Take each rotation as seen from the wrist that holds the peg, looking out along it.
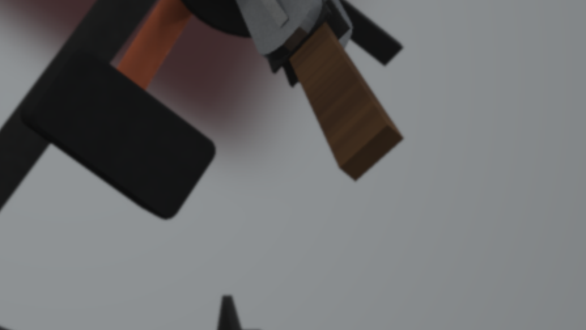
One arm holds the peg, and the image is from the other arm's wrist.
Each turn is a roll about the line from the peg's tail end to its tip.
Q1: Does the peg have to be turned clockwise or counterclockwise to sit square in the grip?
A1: clockwise
